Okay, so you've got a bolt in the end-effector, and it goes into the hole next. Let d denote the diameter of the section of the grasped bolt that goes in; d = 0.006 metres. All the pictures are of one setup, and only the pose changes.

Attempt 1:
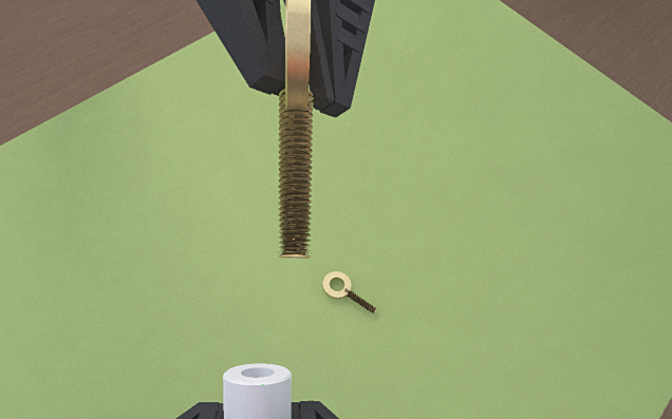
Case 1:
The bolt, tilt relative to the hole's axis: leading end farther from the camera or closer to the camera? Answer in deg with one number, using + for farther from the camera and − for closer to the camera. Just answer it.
-2.9
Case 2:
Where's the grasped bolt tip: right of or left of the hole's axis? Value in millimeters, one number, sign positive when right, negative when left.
7
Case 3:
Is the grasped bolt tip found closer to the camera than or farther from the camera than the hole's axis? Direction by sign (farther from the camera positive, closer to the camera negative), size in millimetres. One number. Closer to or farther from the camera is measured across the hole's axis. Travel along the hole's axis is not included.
-7
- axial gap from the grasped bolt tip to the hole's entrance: 23 mm

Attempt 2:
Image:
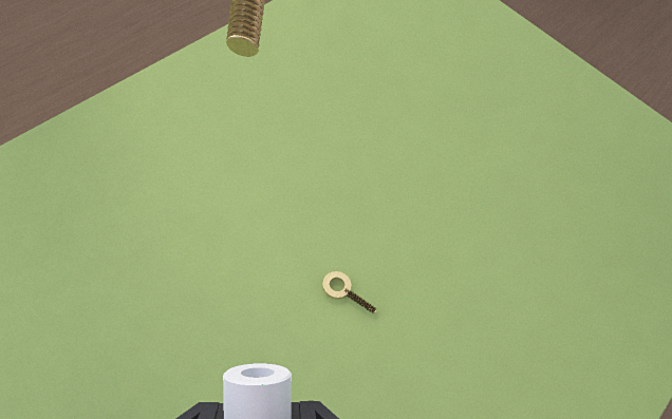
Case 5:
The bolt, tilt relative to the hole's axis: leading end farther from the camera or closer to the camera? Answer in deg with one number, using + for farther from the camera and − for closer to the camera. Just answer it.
-7.7
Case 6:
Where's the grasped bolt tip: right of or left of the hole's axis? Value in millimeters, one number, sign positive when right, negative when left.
-3
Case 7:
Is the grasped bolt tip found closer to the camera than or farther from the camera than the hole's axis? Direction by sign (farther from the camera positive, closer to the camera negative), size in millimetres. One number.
2
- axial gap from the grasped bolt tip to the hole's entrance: 61 mm

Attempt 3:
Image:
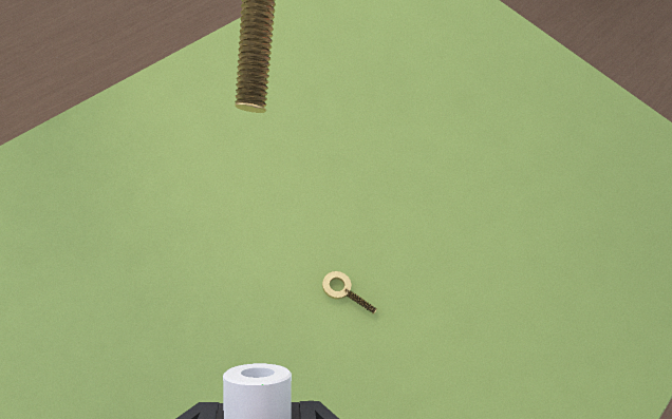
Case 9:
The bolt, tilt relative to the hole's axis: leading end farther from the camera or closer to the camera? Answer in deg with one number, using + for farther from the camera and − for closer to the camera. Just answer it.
6.1
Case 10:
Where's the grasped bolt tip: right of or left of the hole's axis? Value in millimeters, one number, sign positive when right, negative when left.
-1
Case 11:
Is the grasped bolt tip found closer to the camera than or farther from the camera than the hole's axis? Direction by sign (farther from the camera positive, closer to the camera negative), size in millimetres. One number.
2
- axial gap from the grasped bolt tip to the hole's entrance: 50 mm

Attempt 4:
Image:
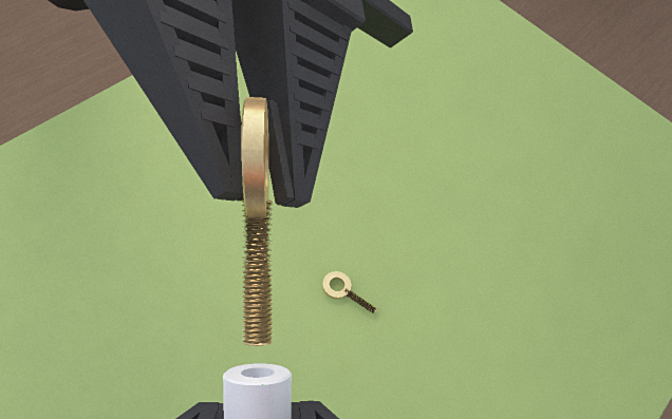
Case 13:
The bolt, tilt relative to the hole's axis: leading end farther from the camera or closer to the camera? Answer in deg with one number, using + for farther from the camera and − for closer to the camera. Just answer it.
0.0
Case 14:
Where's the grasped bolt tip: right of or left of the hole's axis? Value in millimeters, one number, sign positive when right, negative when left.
0
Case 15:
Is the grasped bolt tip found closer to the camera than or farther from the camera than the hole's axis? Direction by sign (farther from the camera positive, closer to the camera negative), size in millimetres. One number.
0
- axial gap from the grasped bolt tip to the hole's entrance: 6 mm

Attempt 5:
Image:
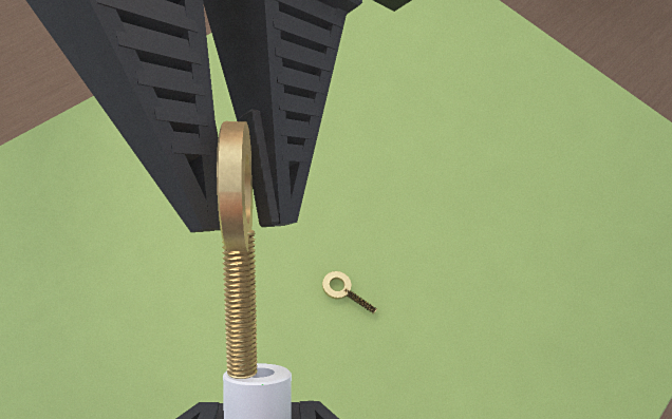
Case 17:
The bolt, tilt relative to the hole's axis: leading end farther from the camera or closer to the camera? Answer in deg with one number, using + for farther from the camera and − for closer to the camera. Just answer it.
8.8
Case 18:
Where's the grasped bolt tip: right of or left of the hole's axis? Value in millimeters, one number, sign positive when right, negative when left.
-3
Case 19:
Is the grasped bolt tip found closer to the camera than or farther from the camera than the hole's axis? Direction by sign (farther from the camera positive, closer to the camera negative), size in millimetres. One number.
-2
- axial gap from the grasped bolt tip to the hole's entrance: 1 mm

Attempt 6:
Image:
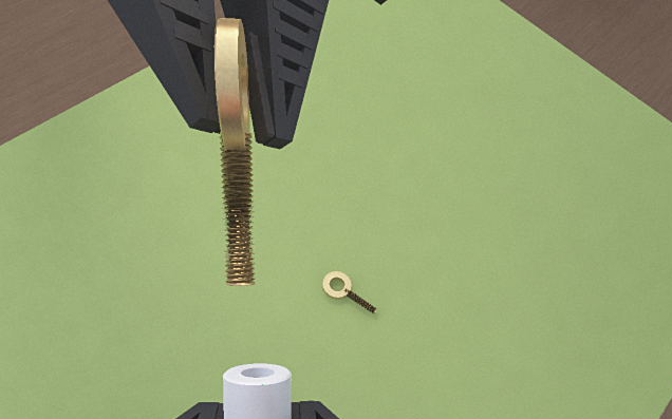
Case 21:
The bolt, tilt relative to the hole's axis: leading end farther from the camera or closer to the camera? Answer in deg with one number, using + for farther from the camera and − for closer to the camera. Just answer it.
0.9
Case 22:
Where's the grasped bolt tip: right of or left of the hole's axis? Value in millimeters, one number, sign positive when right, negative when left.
-3
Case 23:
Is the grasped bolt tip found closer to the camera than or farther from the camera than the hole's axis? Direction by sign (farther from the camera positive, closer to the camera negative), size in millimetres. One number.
0
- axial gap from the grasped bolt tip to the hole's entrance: 18 mm
